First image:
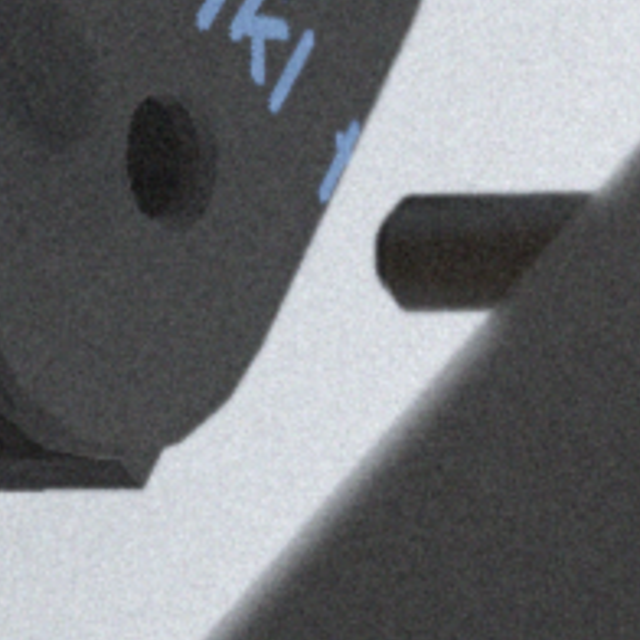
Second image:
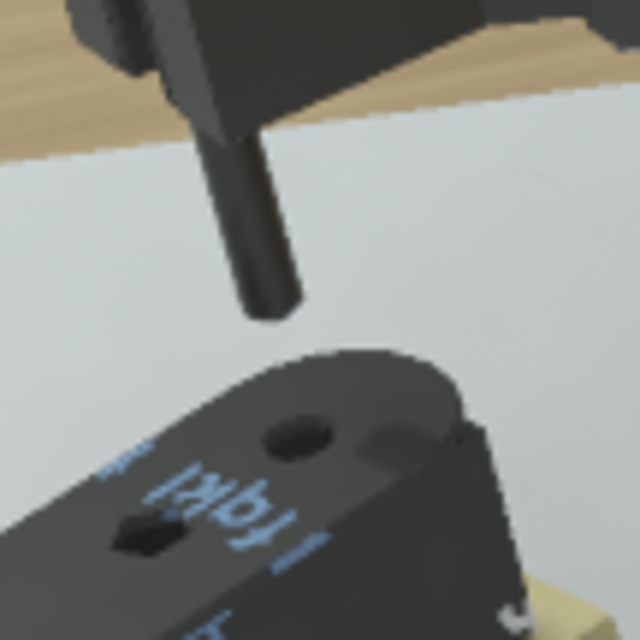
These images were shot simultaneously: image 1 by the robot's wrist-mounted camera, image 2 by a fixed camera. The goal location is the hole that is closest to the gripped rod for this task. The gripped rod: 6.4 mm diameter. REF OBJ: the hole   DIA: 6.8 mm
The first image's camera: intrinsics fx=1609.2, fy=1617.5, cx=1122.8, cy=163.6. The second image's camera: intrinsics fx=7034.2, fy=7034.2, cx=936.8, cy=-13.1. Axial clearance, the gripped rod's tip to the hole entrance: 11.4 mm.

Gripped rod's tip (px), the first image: (392, 253)
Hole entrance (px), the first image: (174, 156)
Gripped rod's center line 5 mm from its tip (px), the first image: (485, 252)
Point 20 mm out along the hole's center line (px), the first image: (546, 150)
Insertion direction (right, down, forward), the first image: [-1.00, 0.02, 0.01]
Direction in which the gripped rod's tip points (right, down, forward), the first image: [-1.00, 0.02, 0.01]
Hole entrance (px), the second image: (299, 437)
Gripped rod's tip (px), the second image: (275, 311)
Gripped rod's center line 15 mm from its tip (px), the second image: (239, 183)
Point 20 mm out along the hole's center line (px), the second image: (252, 267)
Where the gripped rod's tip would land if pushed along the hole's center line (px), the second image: (301, 407)
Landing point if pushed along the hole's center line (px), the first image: (180, 257)
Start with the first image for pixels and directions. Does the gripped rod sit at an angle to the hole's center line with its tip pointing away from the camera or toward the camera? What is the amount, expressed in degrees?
0 deg
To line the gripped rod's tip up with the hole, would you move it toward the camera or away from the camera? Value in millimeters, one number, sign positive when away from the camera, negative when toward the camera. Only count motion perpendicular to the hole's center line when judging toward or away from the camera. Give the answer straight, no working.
-0.5
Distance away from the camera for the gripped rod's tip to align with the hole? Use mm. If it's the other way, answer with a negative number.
-0.5
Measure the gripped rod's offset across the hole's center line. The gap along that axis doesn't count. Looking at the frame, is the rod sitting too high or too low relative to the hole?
Too low
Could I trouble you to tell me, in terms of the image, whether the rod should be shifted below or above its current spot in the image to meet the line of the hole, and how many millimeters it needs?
Above, 5.3 mm
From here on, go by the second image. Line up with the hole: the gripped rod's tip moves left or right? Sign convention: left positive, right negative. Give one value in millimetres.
1.0
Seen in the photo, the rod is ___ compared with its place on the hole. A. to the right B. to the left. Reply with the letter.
A
